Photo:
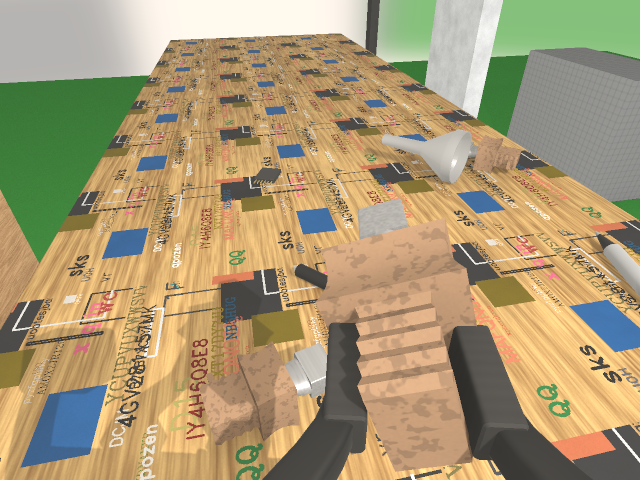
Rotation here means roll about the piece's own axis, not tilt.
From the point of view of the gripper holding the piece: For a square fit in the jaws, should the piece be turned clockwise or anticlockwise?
Clockwise
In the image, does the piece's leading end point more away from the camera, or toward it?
Away
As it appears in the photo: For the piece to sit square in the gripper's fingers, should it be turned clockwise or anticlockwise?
Clockwise
